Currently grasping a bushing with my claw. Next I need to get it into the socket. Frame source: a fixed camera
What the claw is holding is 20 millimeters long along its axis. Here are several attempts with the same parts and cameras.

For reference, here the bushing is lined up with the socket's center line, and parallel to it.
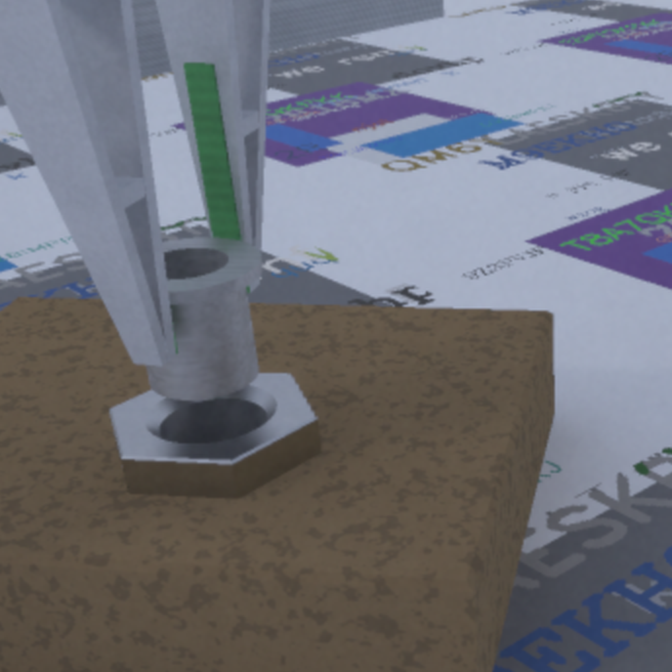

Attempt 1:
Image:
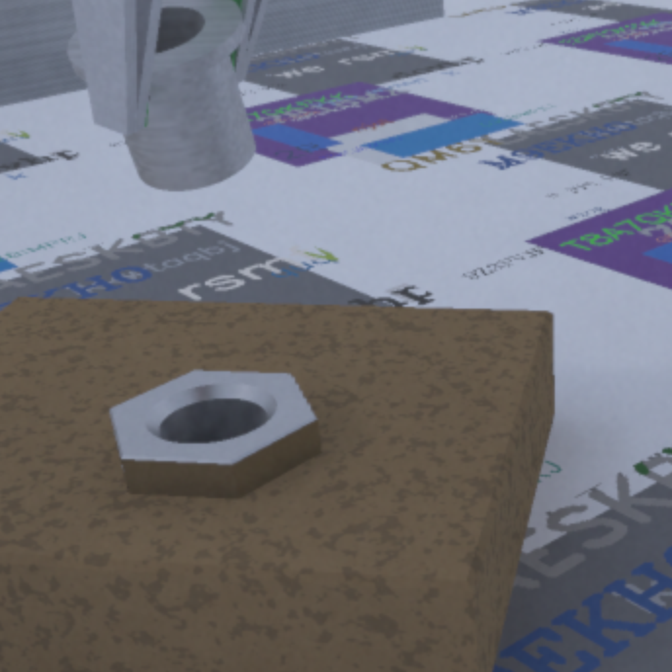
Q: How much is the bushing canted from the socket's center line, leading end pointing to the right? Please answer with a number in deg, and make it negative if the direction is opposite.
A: 8
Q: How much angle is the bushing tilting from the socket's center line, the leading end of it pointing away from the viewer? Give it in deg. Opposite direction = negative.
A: 14
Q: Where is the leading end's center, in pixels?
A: (196, 157)

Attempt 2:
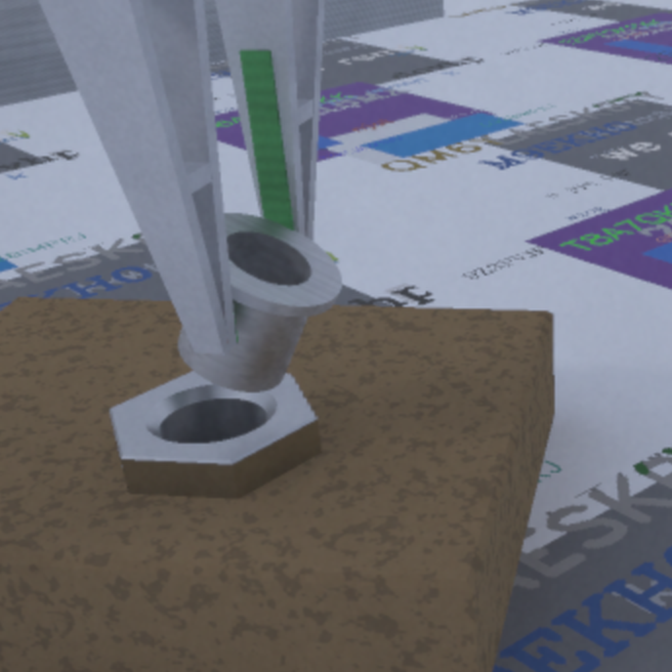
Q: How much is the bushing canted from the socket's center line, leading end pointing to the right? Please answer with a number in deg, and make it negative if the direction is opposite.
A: -23
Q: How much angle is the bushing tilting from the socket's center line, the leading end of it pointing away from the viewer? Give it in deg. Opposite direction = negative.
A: 14
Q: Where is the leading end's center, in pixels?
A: (232, 356)

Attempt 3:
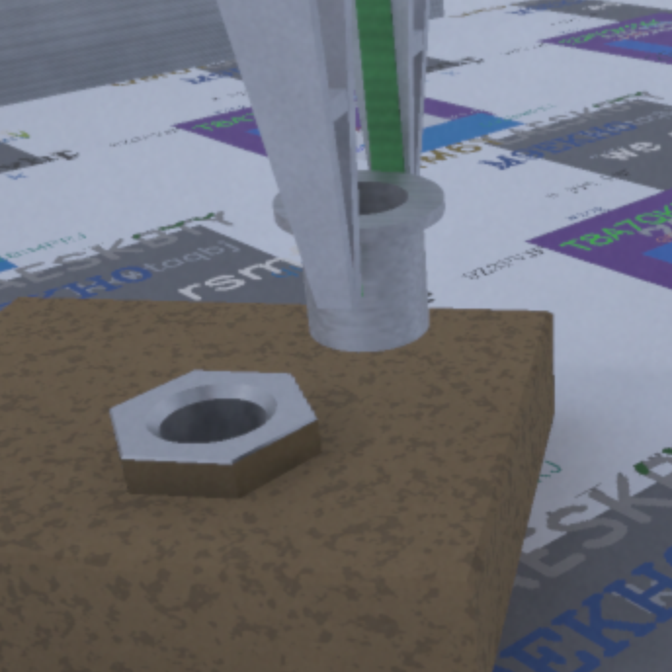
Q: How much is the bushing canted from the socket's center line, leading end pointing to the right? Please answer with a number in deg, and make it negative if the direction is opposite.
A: -1
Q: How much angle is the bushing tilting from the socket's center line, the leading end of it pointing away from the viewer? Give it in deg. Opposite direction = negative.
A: 2
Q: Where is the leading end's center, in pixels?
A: (369, 325)

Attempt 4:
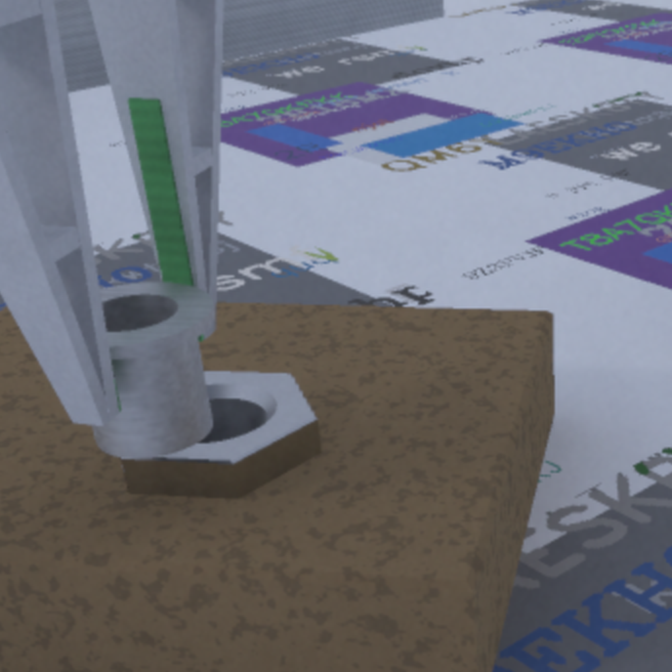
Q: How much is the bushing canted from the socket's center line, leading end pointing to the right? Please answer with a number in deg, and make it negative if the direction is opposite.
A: 0
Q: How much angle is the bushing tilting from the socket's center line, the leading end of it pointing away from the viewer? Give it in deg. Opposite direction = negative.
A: 0
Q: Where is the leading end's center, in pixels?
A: (154, 430)
